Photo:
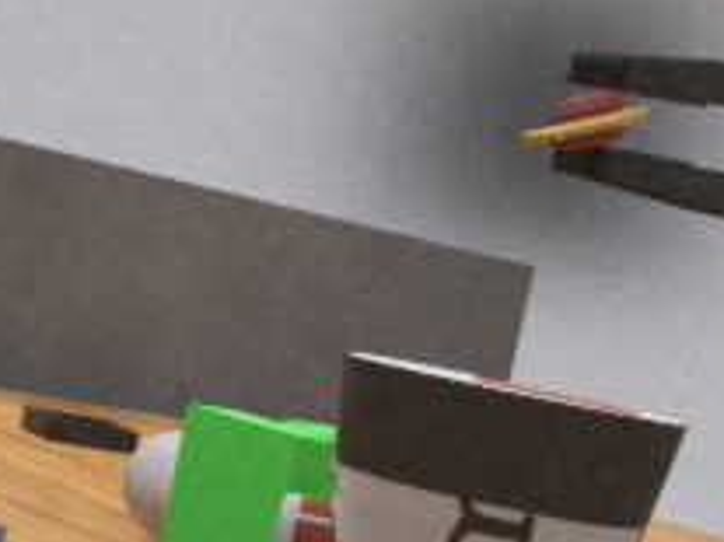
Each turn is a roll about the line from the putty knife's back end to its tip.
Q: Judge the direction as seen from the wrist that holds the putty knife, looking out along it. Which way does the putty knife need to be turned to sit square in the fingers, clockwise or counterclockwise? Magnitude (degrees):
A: 22° counterclockwise
